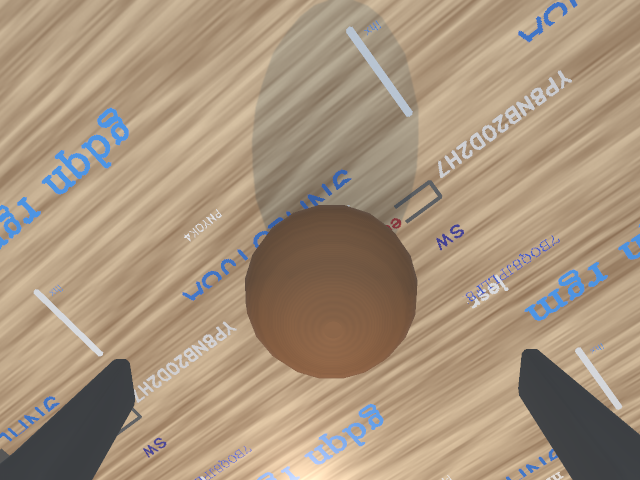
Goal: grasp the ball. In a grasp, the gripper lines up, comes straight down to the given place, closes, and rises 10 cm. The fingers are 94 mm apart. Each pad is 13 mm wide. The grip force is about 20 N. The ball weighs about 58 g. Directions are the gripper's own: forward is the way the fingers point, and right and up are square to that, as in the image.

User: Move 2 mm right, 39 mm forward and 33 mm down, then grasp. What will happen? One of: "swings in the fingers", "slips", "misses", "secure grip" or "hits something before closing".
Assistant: misses

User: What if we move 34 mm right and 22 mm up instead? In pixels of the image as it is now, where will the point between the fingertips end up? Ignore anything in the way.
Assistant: (469, 289)

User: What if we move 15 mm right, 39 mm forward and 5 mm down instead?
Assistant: (370, 321)

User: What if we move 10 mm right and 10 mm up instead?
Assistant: (365, 339)

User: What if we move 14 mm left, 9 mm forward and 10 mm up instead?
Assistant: (268, 322)

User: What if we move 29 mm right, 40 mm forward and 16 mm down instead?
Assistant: (412, 349)

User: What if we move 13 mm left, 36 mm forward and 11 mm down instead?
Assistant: (282, 346)

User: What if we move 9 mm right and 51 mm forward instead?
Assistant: (349, 292)
